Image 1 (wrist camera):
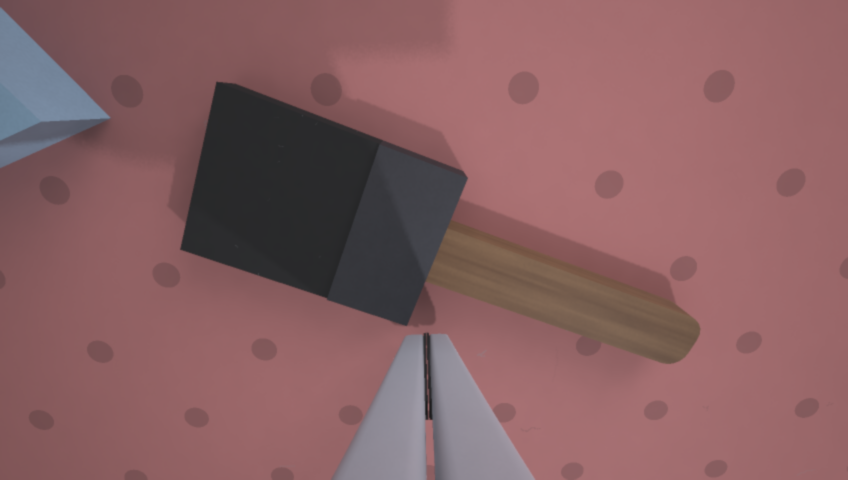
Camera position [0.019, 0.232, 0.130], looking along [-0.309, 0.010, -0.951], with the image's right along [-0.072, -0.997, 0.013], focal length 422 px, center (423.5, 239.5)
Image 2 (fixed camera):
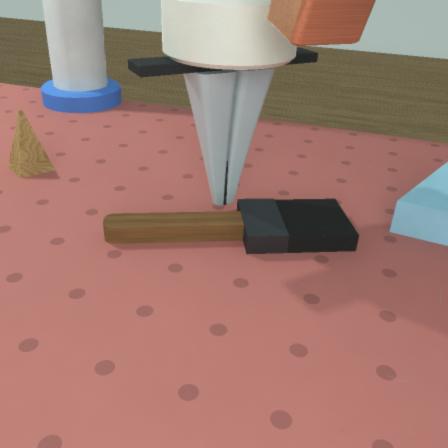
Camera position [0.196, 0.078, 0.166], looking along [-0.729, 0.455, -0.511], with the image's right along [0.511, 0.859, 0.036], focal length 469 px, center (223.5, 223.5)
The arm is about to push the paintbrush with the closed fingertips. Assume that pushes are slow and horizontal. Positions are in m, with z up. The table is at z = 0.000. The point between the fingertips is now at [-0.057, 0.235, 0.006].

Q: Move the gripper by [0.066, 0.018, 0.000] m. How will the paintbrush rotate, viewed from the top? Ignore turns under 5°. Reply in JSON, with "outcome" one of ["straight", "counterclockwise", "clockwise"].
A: {"outcome": "clockwise"}

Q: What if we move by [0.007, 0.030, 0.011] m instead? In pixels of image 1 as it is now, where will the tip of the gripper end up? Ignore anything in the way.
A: [325, 345]
